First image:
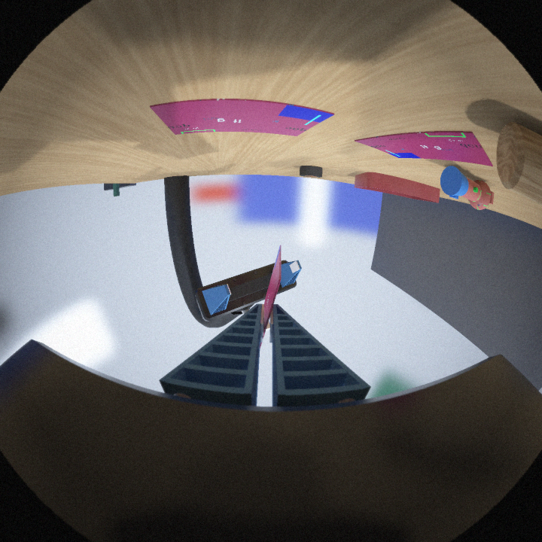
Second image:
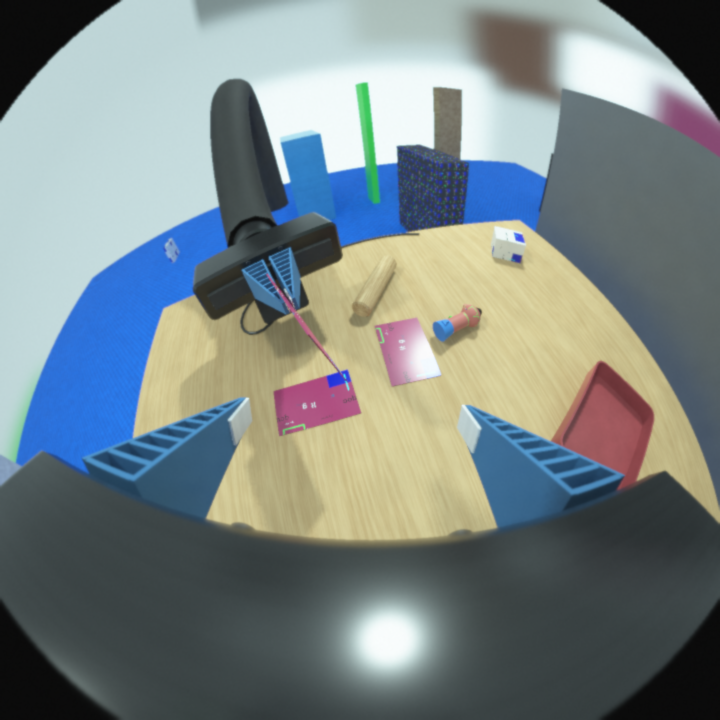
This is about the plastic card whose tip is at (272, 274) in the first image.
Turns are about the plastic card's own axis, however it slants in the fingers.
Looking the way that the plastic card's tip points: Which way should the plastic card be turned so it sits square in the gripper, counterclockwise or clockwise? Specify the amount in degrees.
counterclockwise, 12°

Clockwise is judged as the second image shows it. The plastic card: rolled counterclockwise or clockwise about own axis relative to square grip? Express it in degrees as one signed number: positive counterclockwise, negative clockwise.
12

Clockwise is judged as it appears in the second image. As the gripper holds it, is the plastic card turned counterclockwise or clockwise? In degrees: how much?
counterclockwise, 12°

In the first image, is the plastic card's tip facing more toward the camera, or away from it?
away
